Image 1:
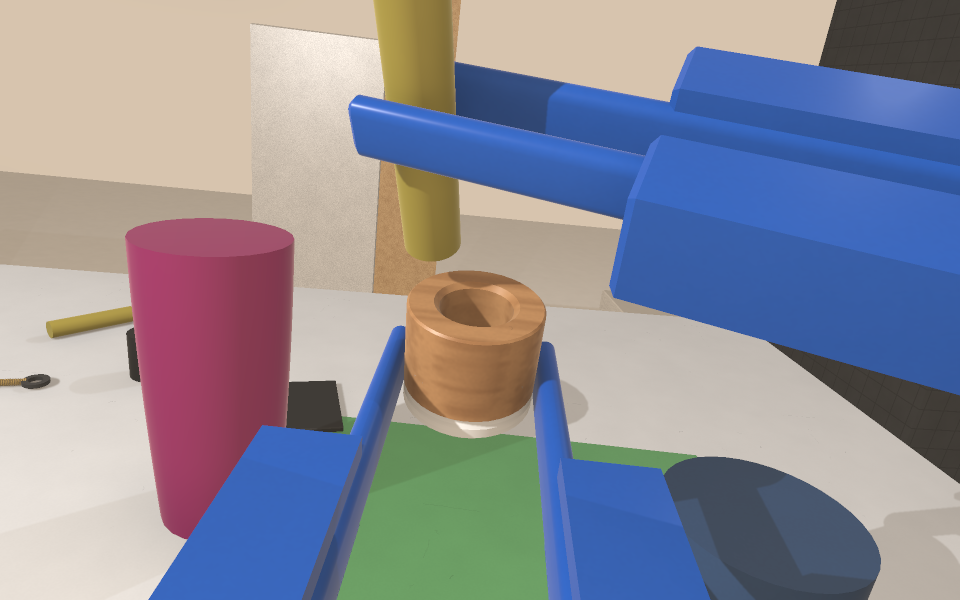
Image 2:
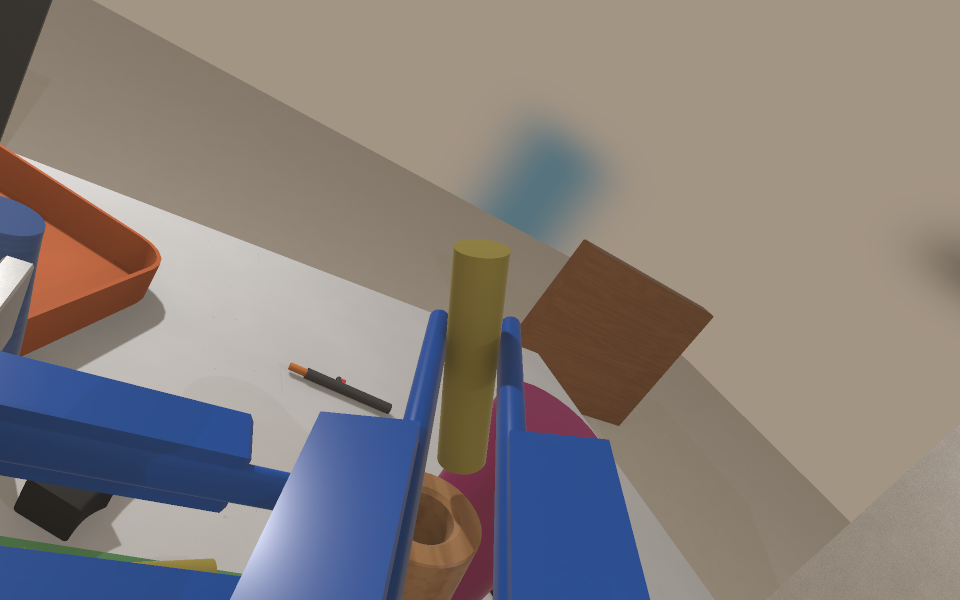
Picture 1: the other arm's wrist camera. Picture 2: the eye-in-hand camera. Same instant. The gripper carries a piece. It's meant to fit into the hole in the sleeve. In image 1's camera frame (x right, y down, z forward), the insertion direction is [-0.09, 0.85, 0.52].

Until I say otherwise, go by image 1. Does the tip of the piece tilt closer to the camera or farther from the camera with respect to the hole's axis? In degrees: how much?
Farther, 16°
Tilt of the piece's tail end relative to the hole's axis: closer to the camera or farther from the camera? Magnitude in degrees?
Closer, 16°
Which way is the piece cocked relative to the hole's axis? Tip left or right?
Right
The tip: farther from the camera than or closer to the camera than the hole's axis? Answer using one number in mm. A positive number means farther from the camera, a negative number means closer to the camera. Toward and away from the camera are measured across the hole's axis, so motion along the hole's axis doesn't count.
9
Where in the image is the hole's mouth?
x=477, y=302
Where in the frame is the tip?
x=432, y=242
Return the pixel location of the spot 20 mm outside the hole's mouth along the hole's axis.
x=487, y=204
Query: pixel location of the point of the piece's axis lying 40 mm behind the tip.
x=415, y=36
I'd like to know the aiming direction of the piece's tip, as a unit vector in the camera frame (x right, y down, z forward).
[0.01, 0.68, 0.74]
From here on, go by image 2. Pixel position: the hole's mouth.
x=424, y=513
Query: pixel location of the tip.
x=461, y=458
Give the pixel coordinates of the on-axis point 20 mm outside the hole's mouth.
x=458, y=441
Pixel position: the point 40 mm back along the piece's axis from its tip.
x=477, y=295
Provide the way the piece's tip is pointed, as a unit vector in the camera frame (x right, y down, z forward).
[-0.09, 0.90, 0.42]
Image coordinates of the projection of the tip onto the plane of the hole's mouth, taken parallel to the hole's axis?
x=449, y=482
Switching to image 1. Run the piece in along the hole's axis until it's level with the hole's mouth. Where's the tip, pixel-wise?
x=430, y=276
